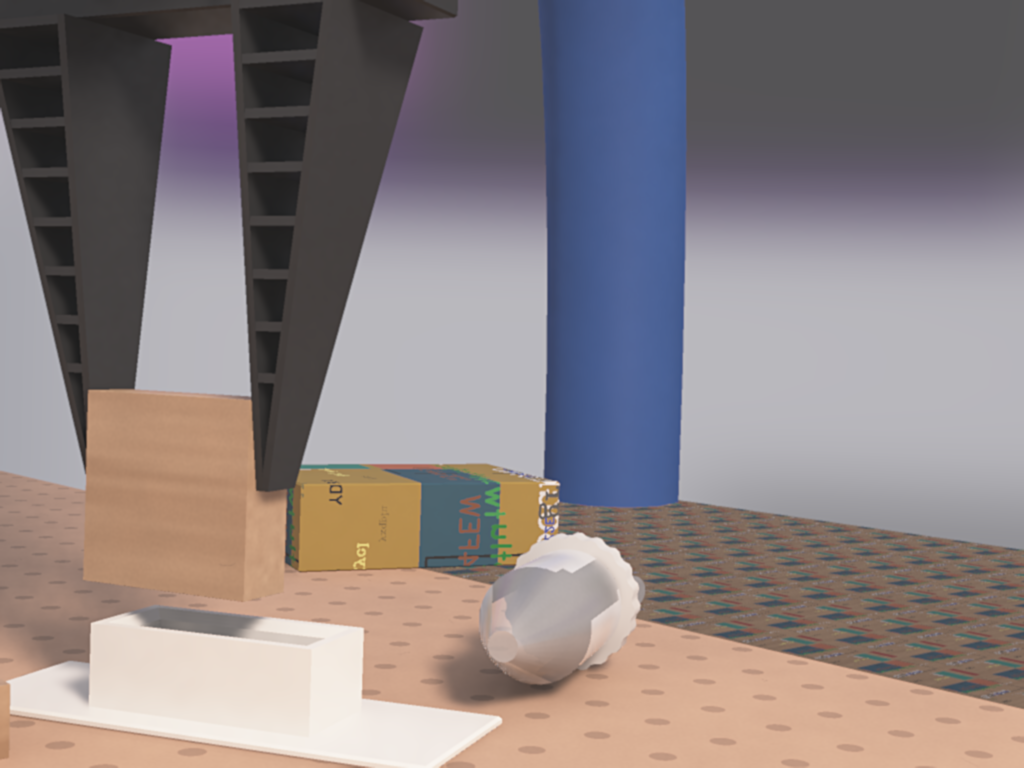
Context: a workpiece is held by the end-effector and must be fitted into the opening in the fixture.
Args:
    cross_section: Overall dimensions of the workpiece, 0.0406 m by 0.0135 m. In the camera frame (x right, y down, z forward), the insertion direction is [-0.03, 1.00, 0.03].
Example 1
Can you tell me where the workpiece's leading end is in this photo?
(182, 586)
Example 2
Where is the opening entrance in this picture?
(228, 625)
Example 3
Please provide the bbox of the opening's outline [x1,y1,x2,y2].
[121, 609, 335, 642]
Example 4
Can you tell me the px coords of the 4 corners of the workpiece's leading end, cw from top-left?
(83, 580), (127, 571), (283, 592), (243, 602)
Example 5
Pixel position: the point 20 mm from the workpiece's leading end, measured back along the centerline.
(185, 488)
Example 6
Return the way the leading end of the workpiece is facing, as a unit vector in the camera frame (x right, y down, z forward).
[-0.04, 1.00, 0.03]
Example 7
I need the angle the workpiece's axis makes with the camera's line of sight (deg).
80°
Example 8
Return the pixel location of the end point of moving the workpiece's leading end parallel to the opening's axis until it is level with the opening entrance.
(181, 620)
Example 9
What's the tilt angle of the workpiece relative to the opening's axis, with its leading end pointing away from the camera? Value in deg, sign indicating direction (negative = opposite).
0
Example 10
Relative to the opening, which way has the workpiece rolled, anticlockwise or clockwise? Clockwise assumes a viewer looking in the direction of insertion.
Clockwise
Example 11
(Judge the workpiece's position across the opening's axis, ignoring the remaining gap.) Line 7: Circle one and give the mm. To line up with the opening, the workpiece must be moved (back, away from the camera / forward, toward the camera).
Forward, toward the camera, 6.0 mm
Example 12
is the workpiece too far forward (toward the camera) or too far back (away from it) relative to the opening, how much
too far back, 6.0 mm
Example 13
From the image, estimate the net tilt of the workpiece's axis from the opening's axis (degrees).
0°
